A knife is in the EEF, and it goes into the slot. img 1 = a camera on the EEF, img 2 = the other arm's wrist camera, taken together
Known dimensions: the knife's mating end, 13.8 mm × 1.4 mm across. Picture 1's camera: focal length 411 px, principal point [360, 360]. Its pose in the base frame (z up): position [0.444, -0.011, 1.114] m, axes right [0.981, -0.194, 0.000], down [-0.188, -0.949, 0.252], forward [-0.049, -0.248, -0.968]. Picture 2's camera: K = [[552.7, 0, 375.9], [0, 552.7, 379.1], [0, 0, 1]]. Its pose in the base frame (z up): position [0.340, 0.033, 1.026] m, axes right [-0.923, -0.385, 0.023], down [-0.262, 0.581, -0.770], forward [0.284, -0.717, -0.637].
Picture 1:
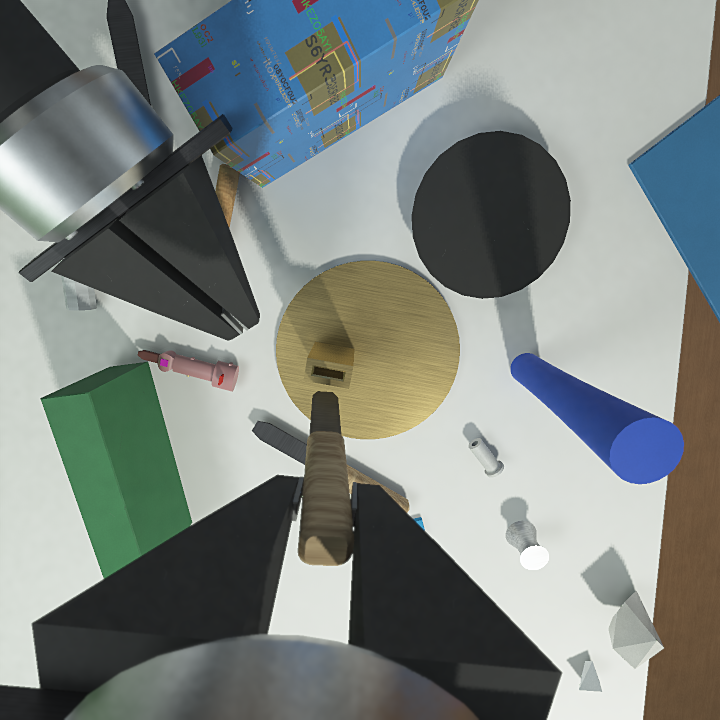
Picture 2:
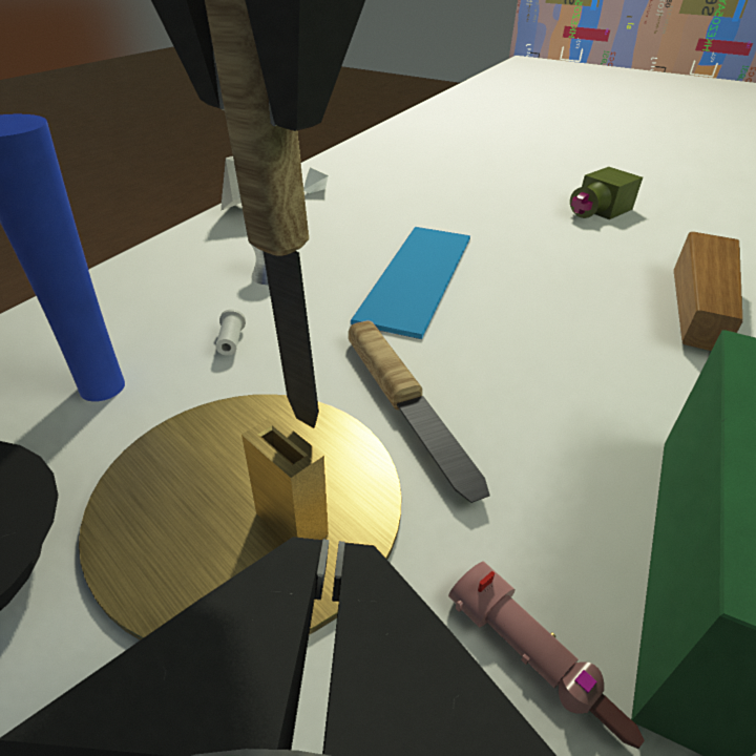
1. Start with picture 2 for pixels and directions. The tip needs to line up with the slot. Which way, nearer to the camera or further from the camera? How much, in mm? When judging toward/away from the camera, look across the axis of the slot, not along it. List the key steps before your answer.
Picture 2: tip at [305, 423], slot at [282, 444]
Picture 1: tip at [325, 392], slot at [328, 373]
Let g be the gap along the axis, d the offset away from picture 2's camera, and s the offset to the right in picture 2
s ≈ 8.3 mm
In picture 2 it looks 6.0 mm out along the axis: 0.7 g + 0.72 d - 0.02 s = 6.0
In picture 1 it looks 1.0 mm across the axis (right is positive): 0.86 d - 0.5 s = 1.0
Solving: g = 2.6 mm, d = 6.0 mm
=> 6.0 mm nearer
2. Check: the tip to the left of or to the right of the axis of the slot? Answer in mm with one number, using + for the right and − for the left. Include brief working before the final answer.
Tip at [305, 423], slot at [282, 444]
Gap along the axis ≈ 2.7 mm
Pushed straight in, it lands at [305, 428]
Its miss has a component of 25.4 px to the right
Scale that way ≈ 3.07 px/mm
Offset = 25.4 / 3.07 = 8.3 mm
=> 8.3
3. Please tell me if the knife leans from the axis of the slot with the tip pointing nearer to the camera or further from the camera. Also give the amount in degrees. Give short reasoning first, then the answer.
If it were straight, the knife would be seen about 46° from end-on
It's seen about 50° from end-on
Its back end leans 50 - 46 = 4° further from the camera, so its tip points nearer to the camera
=> 4 degrees nearer
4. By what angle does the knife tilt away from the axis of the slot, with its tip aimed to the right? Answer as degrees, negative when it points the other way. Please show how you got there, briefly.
Tip at [305, 423]
50 mm back along its center line: [285, 286]
If it were straight, that would be at [294, 291]
The difference has a component of 8.4 px to the left
At about 3.65 px/mm, that's 8.4 / 3.65 = 2.3 mm
Its back end leans asin(2.3 / 50) = 3° that way, so its tip points to the right
=> 3
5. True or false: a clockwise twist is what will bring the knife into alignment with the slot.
True
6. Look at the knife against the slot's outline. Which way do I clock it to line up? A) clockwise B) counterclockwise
A
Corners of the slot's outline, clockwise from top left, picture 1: [313, 366], [344, 372], [342, 380], [312, 374]
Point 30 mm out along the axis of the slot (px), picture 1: [323, 391]
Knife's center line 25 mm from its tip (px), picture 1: [325, 409]
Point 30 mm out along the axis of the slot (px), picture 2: [273, 372]
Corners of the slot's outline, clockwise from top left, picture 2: [260, 434], [271, 427], [304, 454], [293, 462]
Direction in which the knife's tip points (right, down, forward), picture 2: [0.04, 0.81, 0.59]
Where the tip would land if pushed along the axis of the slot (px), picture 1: [325, 390]
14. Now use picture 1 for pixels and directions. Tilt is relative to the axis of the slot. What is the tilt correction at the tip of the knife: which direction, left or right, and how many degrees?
Right, 5°
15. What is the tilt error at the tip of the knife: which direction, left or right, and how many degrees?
Left, 5°
